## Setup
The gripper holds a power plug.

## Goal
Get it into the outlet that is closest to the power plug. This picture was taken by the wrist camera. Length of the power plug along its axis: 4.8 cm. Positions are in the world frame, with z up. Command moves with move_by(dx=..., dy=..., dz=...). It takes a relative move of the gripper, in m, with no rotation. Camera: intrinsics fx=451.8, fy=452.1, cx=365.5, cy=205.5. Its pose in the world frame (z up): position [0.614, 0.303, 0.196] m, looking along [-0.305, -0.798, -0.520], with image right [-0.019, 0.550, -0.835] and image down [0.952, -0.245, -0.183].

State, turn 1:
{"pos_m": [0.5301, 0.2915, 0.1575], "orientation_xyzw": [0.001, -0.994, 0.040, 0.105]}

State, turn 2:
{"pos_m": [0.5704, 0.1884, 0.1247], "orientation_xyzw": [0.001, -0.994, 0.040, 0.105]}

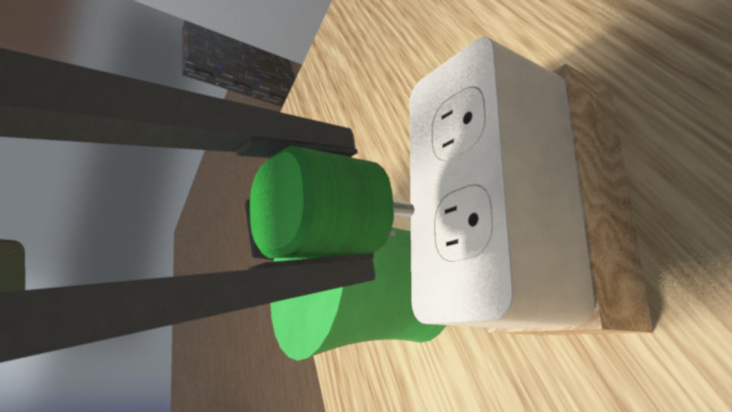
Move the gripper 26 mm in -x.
move_by(dx=-0.0260, dy=0.0000, dz=0.0000)
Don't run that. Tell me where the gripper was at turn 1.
[0.5301, 0.2915, 0.1575]
